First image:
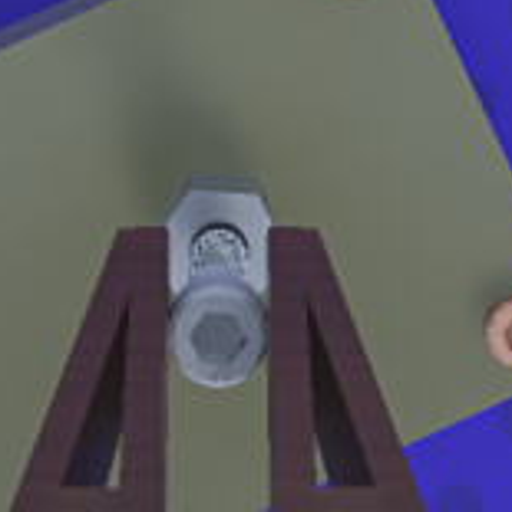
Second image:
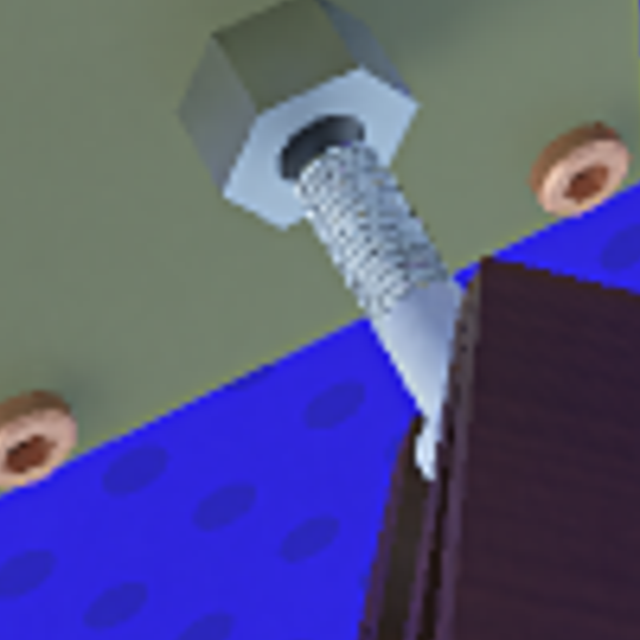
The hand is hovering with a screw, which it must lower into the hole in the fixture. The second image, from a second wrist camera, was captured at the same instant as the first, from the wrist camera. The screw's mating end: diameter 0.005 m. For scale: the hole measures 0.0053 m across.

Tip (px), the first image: (218, 257)
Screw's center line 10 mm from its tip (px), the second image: (418, 310)
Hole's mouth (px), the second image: (321, 149)
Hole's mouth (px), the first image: (219, 250)
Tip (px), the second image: (337, 174)
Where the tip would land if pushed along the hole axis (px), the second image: (321, 148)
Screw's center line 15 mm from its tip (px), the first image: (218, 311)
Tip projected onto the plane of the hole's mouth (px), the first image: (218, 250)
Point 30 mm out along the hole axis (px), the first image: (219, 365)
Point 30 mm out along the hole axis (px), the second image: (584, 587)
